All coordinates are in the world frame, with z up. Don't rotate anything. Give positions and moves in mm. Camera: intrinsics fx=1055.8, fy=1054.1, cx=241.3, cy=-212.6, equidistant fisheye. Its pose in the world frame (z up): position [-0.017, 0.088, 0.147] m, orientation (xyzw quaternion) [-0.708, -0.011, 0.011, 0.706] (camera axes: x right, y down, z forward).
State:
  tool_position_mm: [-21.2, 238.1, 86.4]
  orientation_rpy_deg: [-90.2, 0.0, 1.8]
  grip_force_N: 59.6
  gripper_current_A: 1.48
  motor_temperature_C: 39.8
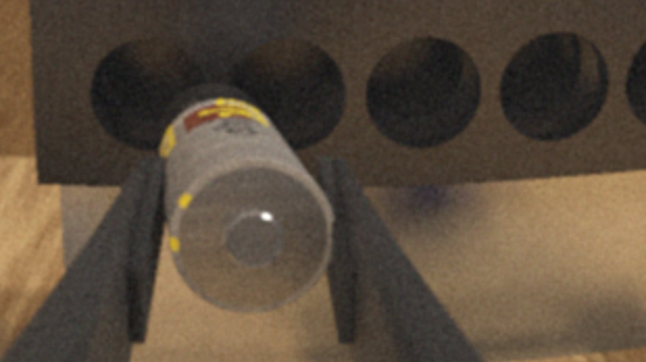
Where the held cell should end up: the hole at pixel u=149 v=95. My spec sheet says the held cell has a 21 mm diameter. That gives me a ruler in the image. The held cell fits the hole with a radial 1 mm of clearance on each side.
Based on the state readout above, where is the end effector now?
[-21.2, 238.1, 86.4]
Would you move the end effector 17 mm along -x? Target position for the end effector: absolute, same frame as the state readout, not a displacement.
[-38.2, 238.1, 86.4]
